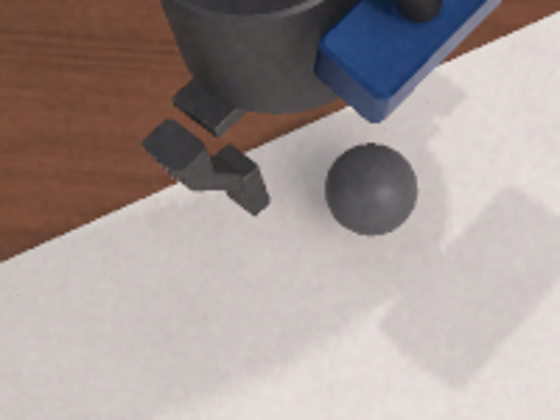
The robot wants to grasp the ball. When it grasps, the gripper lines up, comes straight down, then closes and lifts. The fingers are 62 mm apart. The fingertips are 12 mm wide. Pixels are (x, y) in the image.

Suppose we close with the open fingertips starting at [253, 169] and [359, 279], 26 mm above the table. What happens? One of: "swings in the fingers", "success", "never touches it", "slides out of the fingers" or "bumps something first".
never touches it
